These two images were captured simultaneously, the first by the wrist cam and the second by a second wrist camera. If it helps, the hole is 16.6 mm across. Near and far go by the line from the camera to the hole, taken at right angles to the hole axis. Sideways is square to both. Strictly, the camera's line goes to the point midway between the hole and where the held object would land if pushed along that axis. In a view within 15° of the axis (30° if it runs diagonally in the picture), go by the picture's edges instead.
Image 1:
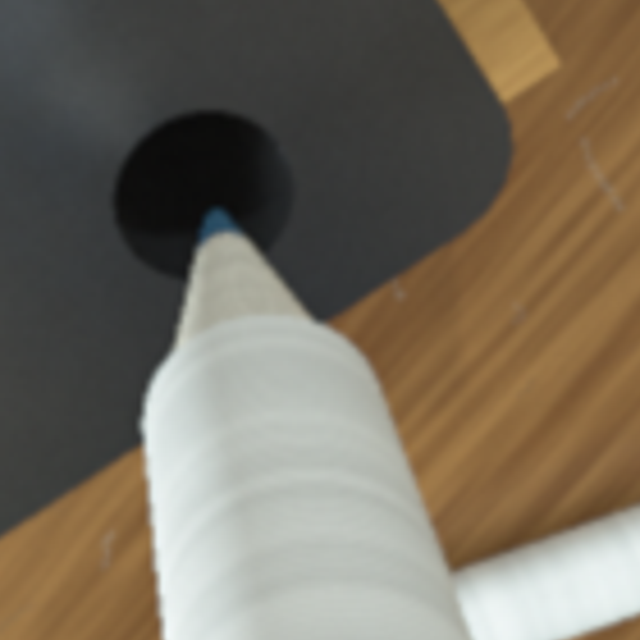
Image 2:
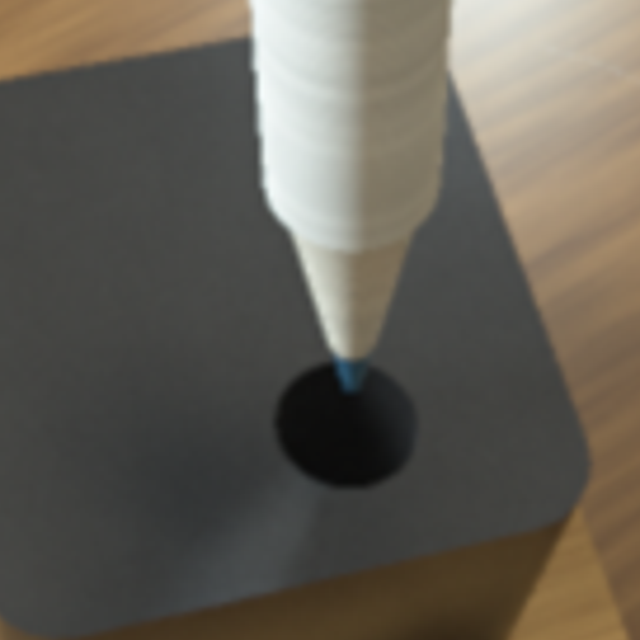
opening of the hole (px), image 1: [203, 197]
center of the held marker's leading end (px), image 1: [216, 219]
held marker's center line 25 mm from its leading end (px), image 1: [246, 349]
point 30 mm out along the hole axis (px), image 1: [278, 339]
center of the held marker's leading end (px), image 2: [352, 383]
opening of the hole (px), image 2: [346, 424]
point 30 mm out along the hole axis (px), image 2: [377, 275]
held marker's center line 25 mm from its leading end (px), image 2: [352, 247]
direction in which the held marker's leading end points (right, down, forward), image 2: [0.00, 0.34, 0.94]
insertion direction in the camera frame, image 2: [-0.10, 0.32, 0.94]
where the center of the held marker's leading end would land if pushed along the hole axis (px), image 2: [346, 417]
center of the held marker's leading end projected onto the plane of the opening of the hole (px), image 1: [200, 188]

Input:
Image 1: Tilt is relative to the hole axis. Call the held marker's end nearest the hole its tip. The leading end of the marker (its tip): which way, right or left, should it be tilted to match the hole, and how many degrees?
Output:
Left, 6°

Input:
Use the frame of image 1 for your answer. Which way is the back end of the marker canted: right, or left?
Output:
It's canted left.

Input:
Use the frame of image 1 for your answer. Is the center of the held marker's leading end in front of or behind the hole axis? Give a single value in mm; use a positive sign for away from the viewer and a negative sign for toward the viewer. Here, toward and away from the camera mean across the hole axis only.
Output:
-1
